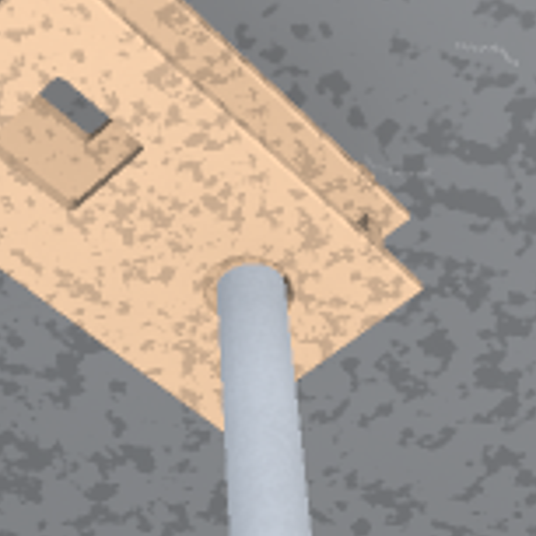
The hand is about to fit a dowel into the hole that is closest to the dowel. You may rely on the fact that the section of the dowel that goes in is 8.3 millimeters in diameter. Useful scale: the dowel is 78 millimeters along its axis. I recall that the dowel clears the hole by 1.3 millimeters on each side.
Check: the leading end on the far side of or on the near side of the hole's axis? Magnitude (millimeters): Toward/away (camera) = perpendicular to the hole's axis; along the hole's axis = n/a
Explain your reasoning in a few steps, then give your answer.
Leading end at (250, 280), hole at (246, 293)
Gap along the axis ≈ 1.7 mm
Pushed straight in, it lands at (250, 272)
Its miss has a component of 21.8 px to the near side
Scale that way ≈ 6.44 px/mm
Offset = 21.8 / 6.44 = 3.4 mm
Answer: 3.4 mm to the near side
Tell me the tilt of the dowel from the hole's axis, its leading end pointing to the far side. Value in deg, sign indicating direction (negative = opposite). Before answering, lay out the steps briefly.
If it were straight, the dowel would be seen about 37° from end-on
It's seen about 47° from end-on
Its tail end leans 47 - 37 = 10° to the far side, so its leading end points to the near side
Answer: -10
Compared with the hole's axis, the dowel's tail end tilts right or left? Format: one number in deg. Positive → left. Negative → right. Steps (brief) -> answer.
Leading end at (250, 280)
30 mm back along its center line: (266, 490)
If it were straight, that would be at (247, 458)
The difference has a component of 20.3 px right
At about 9.7 px/mm, that's 20.3 / 9.7 = 2.1 mm
Its tail end leans asin(2.1 / 30) = 4° that way, so its leading end points left
Answer: -4
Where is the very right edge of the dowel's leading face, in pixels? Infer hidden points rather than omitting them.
(274, 279)
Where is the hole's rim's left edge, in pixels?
(202, 293)
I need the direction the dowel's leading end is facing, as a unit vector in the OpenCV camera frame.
[-0.10, -0.71, 0.70]
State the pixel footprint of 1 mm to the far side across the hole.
6.4
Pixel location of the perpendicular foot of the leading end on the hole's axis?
(246, 302)
